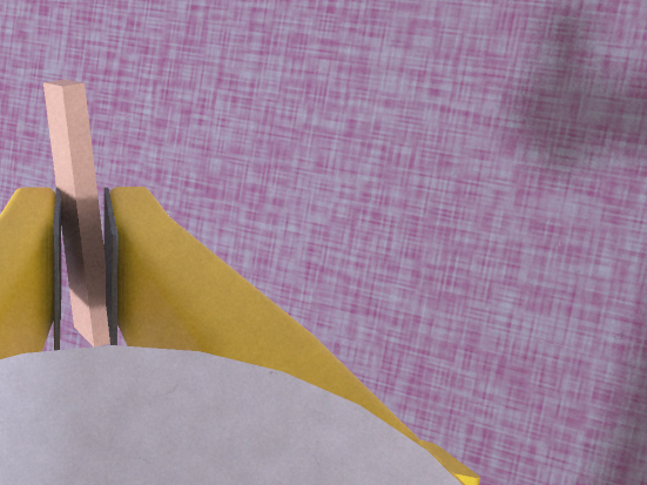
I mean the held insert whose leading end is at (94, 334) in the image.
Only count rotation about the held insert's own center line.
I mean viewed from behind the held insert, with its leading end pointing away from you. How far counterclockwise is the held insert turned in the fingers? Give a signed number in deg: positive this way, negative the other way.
18
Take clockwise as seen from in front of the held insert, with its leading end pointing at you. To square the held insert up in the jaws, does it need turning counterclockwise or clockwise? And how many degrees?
Counterclockwise, 18°
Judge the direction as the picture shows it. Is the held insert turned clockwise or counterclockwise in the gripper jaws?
Counterclockwise
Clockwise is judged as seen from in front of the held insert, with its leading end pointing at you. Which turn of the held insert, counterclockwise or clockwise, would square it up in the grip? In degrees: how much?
Counterclockwise, 18°
